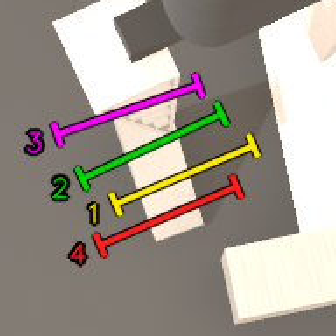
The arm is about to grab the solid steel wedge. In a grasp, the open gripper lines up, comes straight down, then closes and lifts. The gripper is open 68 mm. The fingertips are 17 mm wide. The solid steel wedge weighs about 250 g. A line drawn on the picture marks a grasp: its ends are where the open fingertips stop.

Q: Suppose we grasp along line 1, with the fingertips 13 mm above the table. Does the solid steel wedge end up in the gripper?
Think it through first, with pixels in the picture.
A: Open fingertips: (115, 204) and (253, 145)
Way in: clear.
The fingers overlap it by 13 mm from their tips.
Width at the pads: 24 mm
Once gripped, the pads press on it about 5° from head-on.
Weight: about 250 g
Center of mass: (152, 152), 14 mm horizontally from the middle of where it's gripped
The pads can hold that.
Answer: Yes.
